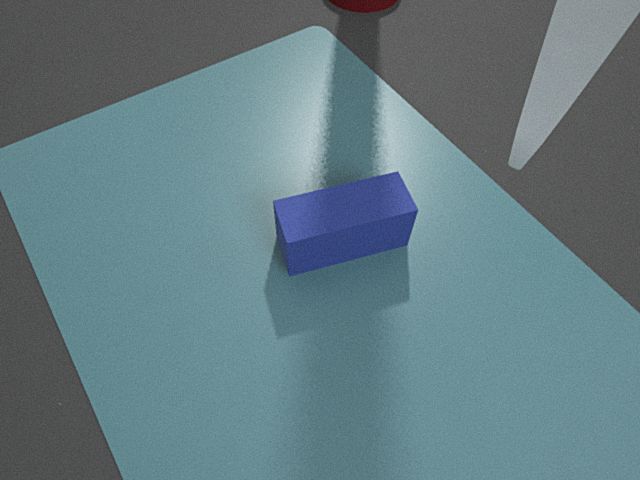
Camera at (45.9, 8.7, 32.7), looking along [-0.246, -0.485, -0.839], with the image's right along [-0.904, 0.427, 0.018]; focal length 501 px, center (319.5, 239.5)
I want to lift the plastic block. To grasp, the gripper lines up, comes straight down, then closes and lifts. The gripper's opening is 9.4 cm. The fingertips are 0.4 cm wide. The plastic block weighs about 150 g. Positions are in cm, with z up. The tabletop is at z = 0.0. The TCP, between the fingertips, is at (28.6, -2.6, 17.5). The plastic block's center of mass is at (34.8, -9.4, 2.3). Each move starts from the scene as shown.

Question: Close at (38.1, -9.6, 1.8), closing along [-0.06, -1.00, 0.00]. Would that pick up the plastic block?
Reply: Yes

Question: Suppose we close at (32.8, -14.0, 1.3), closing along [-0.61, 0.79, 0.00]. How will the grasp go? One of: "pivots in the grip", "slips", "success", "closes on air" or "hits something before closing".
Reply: hits something before closing

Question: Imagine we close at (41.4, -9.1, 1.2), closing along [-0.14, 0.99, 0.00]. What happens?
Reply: The fingers miss it, and close on air.

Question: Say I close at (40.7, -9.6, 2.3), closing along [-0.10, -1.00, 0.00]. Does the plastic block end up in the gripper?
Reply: No

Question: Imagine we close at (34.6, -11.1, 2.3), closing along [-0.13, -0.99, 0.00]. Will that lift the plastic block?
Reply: Yes

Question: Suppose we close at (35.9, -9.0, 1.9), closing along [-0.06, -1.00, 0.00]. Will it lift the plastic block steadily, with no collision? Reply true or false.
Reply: true
